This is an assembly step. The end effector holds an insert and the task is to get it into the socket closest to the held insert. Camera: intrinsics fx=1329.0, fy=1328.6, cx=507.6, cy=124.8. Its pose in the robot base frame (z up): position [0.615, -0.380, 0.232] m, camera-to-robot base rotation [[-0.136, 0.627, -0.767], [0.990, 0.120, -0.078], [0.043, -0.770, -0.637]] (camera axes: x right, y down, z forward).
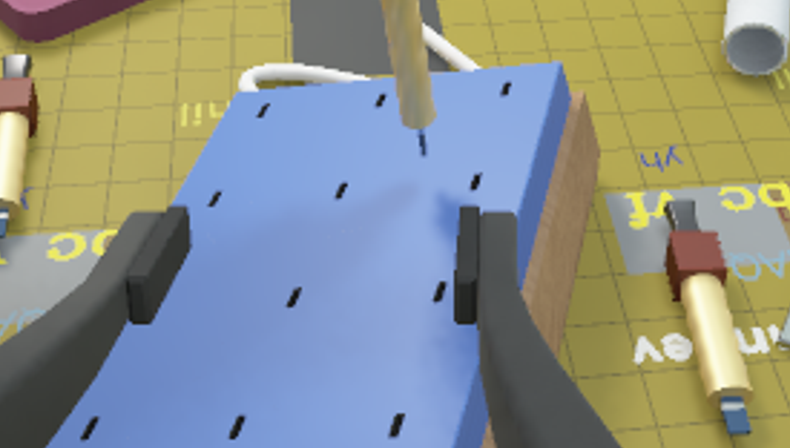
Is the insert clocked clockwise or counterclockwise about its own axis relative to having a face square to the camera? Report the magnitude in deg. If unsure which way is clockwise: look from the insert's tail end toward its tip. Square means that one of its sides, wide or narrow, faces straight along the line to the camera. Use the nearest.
Can't tell exactly from this view: probably between 36 degrees clockwise and 14 degrees counterclockwise. I'd look again from closer, or from another side.

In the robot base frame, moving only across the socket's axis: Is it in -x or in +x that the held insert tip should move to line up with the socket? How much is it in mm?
+x, 2.2 mm

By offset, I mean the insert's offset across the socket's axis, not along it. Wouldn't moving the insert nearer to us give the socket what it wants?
Yes

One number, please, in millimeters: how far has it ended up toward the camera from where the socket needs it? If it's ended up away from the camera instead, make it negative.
-5.9 mm

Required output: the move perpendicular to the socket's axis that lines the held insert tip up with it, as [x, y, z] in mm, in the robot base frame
[2.2, 9.6, 3.0]

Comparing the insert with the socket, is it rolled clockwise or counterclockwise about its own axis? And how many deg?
Unclear from this view: probably between 16 degrees clockwise and 35 degrees counterclockwise. A closer look or another angle would help.

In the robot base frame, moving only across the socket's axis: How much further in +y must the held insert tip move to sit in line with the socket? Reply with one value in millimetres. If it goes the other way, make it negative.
9.6

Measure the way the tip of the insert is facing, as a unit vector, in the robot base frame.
[0.07, 0.15, -0.99]
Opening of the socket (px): (475, 181)
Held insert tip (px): (424, 150)
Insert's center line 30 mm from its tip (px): (405, 33)
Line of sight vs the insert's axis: 55 degrees
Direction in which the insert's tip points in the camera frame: [0.10, 0.82, 0.56]
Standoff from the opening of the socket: 8.5 mm
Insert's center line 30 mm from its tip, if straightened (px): (383, 39)
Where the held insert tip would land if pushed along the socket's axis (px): (434, 179)
